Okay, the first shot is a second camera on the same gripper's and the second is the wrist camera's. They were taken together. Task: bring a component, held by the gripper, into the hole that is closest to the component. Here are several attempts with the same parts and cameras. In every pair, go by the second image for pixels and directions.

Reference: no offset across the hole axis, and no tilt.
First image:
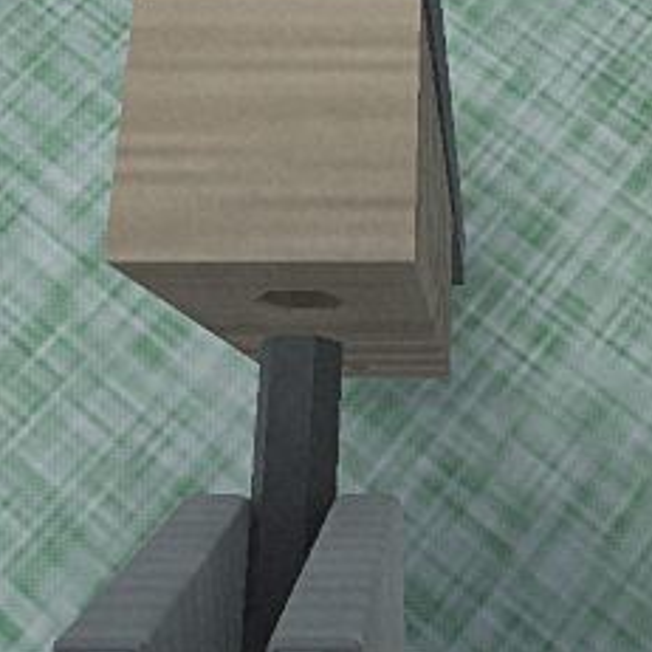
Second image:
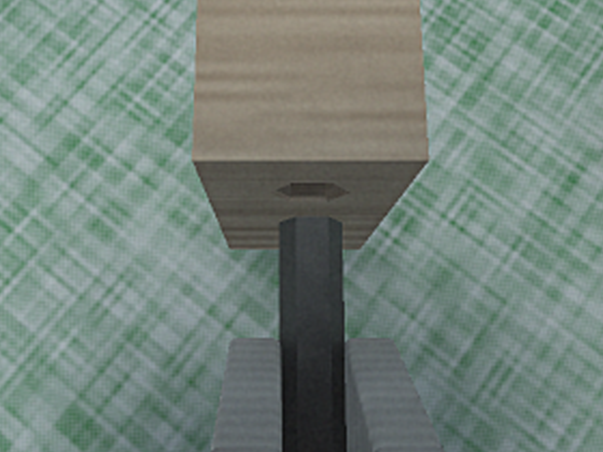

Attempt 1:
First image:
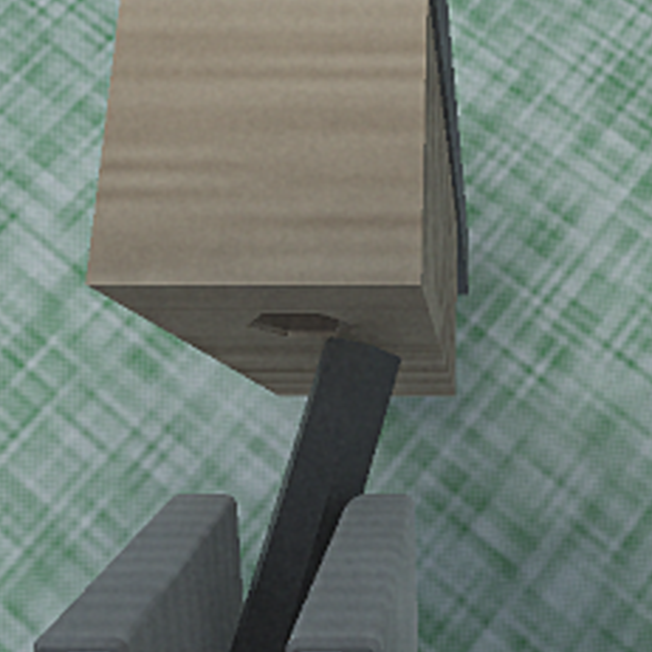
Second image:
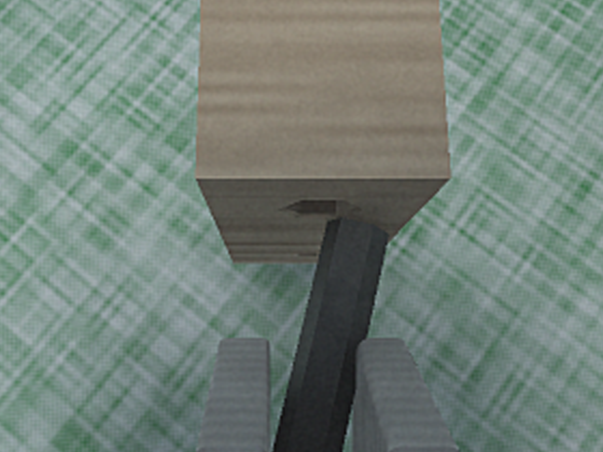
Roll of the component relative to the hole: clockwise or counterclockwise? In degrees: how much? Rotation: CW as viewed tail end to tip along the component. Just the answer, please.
Counterclockwise, 9°

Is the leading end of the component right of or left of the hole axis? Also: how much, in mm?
Right, 5.1 mm

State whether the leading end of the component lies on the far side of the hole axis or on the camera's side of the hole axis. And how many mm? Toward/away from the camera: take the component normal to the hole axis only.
Far side, 5.0 mm
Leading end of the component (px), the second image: [358, 227]
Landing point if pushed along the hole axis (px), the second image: [357, 217]
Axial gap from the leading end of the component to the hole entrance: 1.5 mm

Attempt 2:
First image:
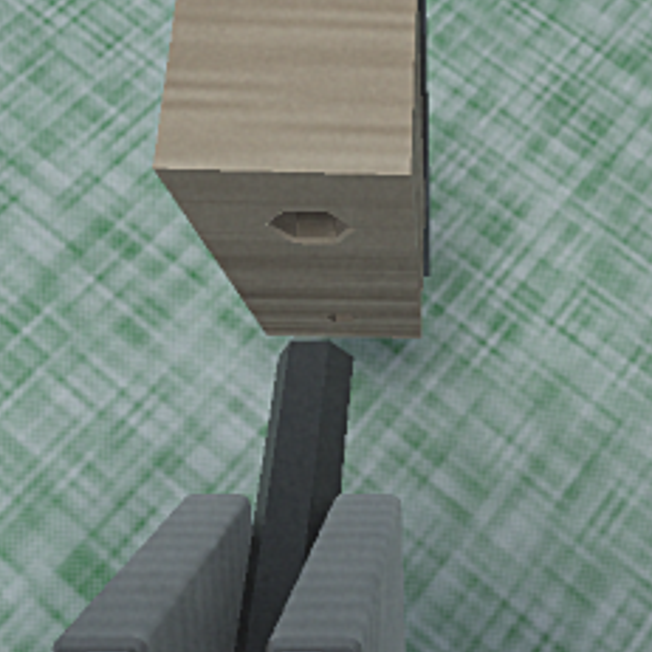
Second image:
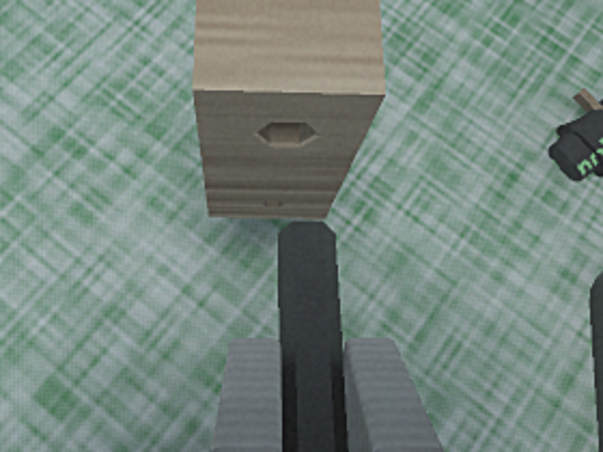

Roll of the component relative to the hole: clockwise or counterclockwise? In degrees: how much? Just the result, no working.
Counterclockwise, 4°

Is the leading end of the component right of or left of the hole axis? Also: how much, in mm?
Right, 2.9 mm

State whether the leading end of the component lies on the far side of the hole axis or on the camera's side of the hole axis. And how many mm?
Camera's side, 4.0 mm
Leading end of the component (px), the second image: [306, 233]
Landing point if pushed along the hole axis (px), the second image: [304, 124]
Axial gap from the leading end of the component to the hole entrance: 18.4 mm

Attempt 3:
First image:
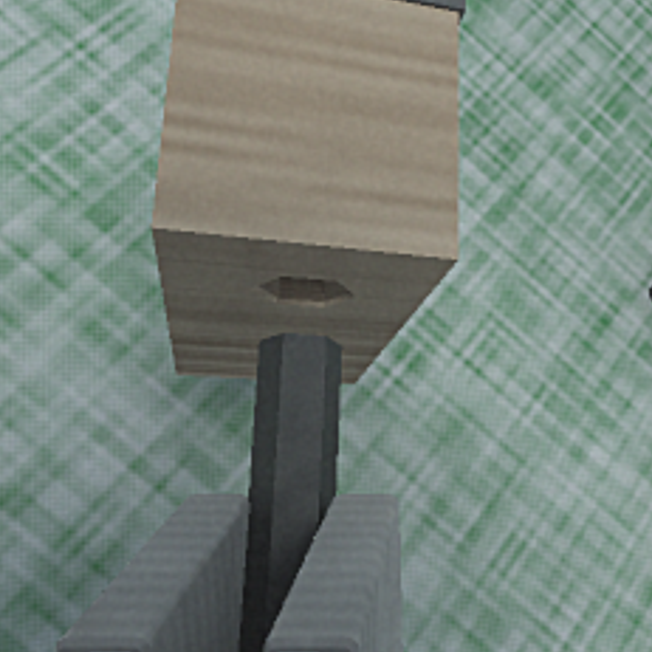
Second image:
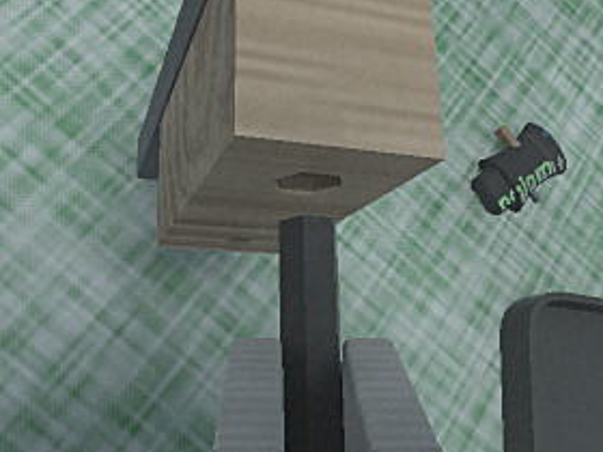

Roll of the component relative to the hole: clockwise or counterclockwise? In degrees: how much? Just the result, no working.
0°

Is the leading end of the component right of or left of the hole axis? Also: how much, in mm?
Left, 0.1 mm

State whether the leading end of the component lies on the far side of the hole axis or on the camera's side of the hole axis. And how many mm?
Far side, 0.1 mm
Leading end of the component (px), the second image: [307, 223]
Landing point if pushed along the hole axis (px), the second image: [306, 184]
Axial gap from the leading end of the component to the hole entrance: 5.7 mm

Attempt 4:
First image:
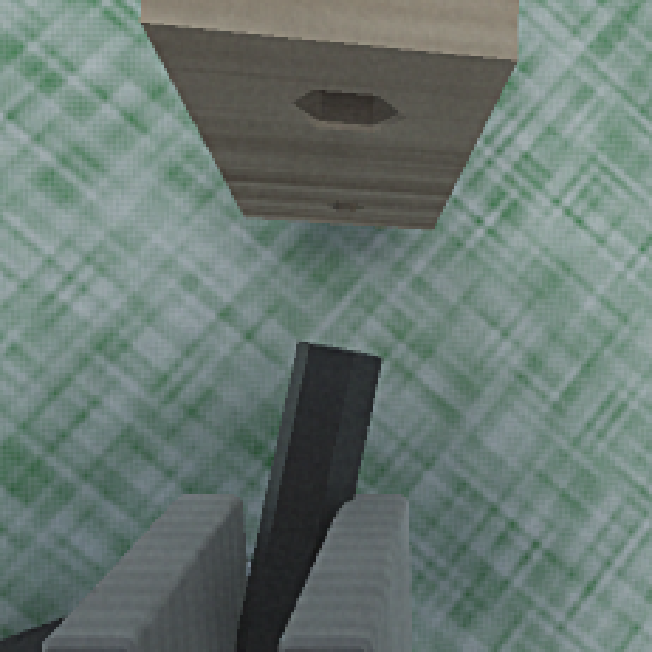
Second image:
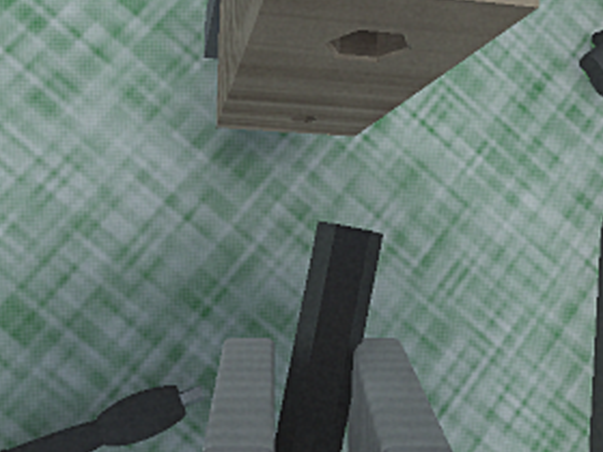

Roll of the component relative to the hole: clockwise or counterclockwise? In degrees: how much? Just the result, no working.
Counterclockwise, 11°

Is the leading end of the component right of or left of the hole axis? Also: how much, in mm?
Left, 2.1 mm

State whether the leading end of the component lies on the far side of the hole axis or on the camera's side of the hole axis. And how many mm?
Far side, 7.7 mm
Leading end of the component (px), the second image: [350, 227]
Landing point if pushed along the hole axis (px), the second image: [352, 68]
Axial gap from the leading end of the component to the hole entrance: 21.9 mm

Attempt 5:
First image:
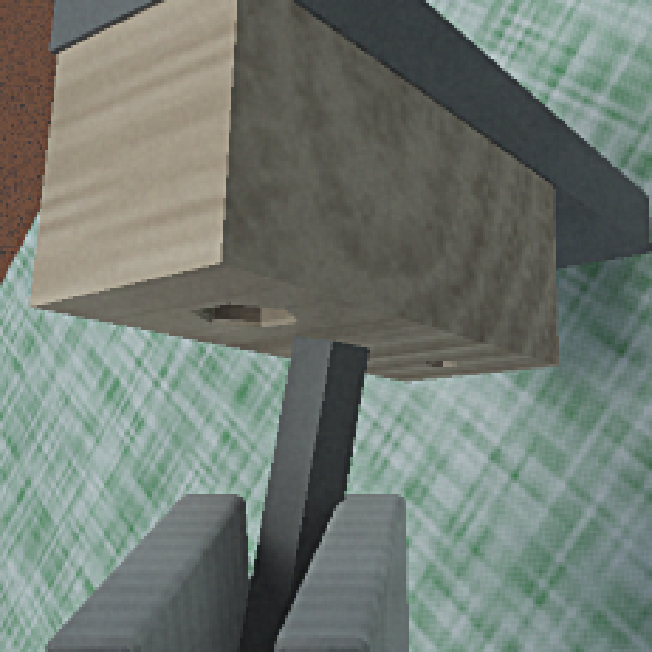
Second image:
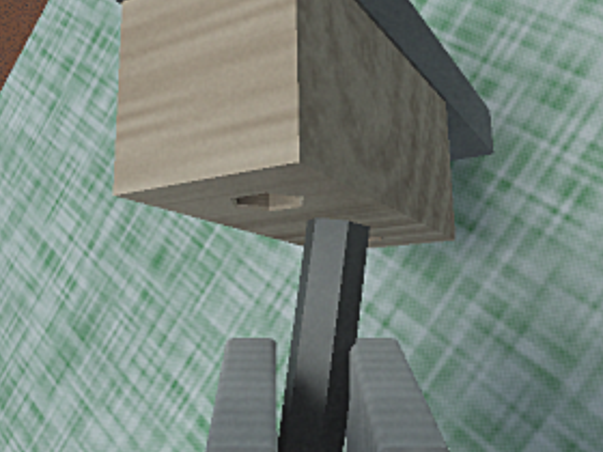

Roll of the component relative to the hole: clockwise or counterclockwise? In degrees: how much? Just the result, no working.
Clockwise, 14°

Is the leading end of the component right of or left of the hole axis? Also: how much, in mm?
Right, 9.7 mm

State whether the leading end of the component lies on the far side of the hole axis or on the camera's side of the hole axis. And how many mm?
Camera's side, 1.3 mm
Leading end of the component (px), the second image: [338, 223]
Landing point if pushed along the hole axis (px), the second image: [337, 199]
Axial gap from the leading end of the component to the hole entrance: 3.5 mm
